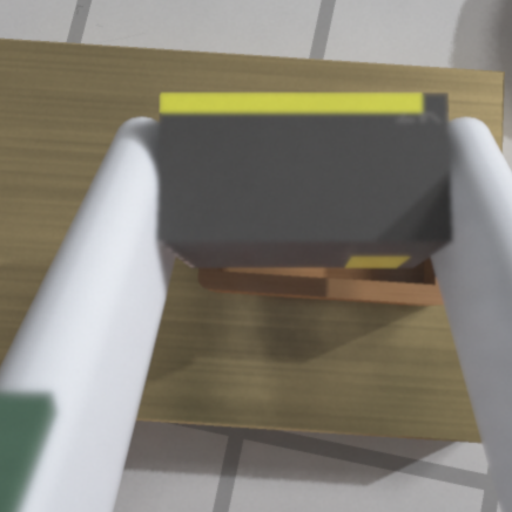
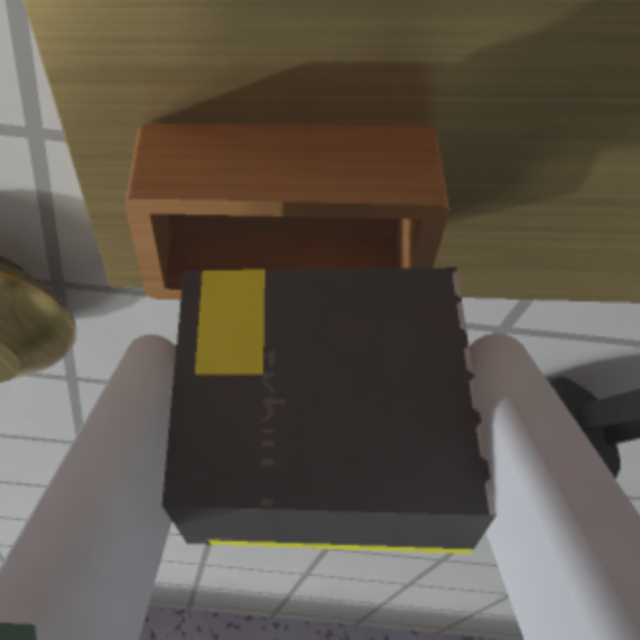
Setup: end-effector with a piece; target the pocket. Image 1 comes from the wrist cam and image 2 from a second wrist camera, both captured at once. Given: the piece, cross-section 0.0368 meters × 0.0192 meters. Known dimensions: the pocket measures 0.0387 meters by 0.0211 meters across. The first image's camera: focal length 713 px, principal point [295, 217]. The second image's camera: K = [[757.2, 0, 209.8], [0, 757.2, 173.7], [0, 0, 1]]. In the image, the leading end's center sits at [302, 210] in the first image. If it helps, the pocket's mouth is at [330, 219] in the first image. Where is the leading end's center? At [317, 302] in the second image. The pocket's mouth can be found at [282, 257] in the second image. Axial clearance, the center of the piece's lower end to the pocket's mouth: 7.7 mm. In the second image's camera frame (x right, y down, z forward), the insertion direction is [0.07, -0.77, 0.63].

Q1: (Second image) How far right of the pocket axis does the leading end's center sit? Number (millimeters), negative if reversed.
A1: 5.1
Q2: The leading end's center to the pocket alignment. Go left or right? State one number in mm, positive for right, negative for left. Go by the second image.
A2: -5.1
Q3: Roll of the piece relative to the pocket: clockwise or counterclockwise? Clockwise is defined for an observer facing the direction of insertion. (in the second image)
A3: Counterclockwise
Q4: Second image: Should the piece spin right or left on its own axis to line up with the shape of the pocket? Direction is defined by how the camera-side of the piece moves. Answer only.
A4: Right
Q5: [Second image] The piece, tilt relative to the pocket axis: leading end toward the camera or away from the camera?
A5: Toward
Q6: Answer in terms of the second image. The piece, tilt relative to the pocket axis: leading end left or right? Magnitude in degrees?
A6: Left, 1°
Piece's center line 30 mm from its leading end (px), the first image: [304, 167]
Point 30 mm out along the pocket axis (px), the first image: [342, 189]
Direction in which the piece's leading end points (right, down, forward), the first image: [0.00, 0.17, 0.98]
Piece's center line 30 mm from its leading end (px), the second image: [324, 523]
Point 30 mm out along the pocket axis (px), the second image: [280, 454]
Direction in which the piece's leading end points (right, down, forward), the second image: [0.06, -0.79, 0.61]
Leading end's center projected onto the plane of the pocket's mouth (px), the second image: [316, 258]
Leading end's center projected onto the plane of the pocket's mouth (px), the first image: [301, 217]
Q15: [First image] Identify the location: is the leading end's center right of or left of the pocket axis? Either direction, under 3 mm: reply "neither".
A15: Left
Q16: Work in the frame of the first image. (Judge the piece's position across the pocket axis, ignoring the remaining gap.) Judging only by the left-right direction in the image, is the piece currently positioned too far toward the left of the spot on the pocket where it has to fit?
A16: Yes
